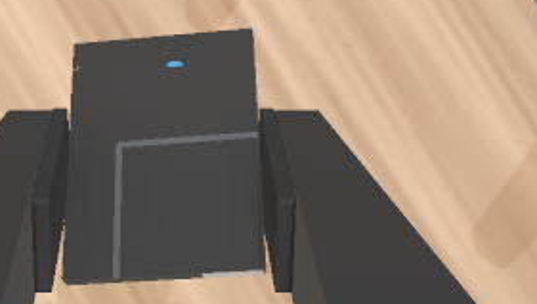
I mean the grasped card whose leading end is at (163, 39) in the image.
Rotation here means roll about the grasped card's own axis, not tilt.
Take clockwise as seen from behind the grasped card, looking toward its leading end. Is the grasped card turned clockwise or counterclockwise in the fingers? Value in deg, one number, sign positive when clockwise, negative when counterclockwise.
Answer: -10.0
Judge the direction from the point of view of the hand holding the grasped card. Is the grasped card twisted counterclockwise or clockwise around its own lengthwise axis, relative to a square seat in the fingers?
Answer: Counterclockwise
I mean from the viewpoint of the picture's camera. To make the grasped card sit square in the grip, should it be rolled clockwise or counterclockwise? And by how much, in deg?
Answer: 10.0° clockwise
